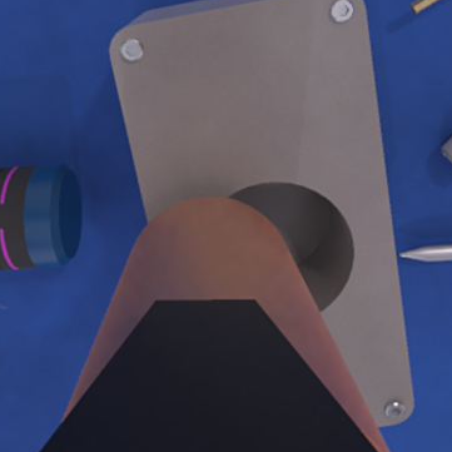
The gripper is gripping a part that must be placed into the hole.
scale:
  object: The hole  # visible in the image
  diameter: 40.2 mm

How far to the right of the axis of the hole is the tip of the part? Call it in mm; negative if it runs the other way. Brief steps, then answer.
Tip at (210, 279), hole at (274, 256)
Gap along the axis ≈ 8.9 mm
Pushed straight in, it lands at (209, 259)
Its miss has a component of 64.6 px to the left
Scale that way ≈ 3.97 px/mm
Offset = 64.6 / 3.97 = 16.3 mm
Answer: -16.3
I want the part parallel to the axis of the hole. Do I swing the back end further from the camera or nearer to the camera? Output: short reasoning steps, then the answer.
If it were straight, the part would be seen about 32° from end-on
It's seen about 21° from end-on
Its back end leans 32 - 21 = 11° nearer to the camera, so its tip points further from the camera
Answer: further
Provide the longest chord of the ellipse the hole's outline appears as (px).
159
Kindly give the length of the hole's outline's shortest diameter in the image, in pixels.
143
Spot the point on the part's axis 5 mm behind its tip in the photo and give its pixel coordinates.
(210, 288)
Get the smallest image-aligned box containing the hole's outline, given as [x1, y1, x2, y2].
[195, 182, 354, 326]
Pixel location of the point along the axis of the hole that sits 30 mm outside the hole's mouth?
(295, 337)
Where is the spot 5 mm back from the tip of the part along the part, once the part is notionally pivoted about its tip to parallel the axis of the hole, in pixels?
(210, 292)
